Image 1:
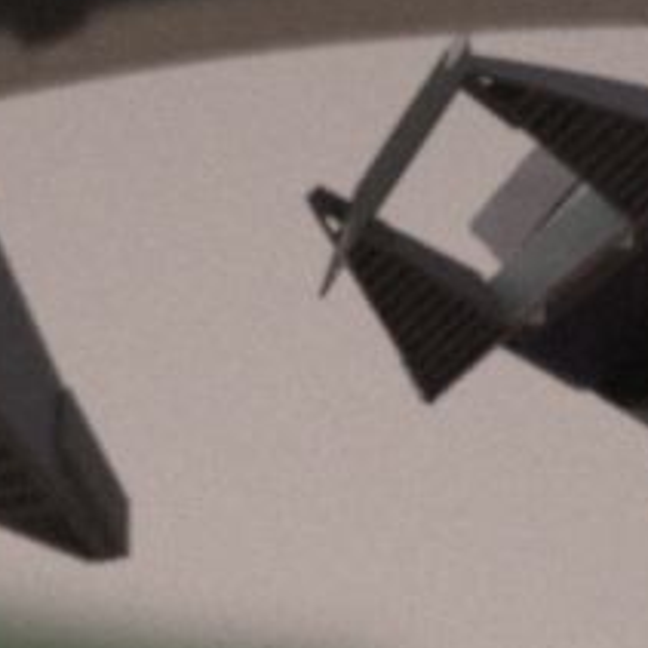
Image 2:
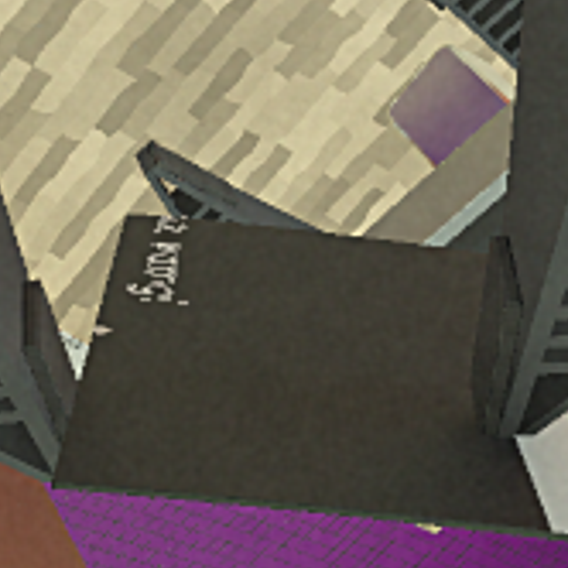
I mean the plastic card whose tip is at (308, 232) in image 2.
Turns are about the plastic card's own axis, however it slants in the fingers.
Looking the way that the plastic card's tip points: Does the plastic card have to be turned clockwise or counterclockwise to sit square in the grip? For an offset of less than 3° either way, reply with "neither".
counterclockwise
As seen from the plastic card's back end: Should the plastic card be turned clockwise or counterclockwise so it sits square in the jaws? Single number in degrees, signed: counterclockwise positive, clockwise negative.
12
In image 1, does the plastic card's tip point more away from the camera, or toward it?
toward
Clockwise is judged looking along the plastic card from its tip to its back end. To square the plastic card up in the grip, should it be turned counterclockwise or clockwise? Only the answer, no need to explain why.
clockwise
